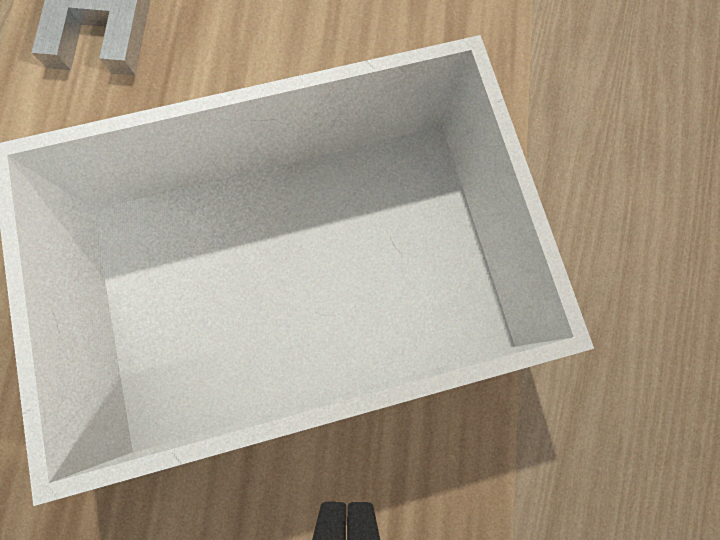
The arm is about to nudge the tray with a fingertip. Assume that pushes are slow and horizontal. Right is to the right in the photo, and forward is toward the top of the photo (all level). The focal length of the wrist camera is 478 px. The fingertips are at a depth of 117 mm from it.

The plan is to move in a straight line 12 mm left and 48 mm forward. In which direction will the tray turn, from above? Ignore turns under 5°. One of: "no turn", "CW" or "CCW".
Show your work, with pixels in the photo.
The push goes from (346, 521) to (302, 323).
In the photo, it goes mostly up.
The center of mass is at (295, 267). Projected to the push's height, it's at (286, 250).
The push's line passes through the center of mass.
Pushing up, through the center of mass, slides it with almost no turn.
Answer: no turn
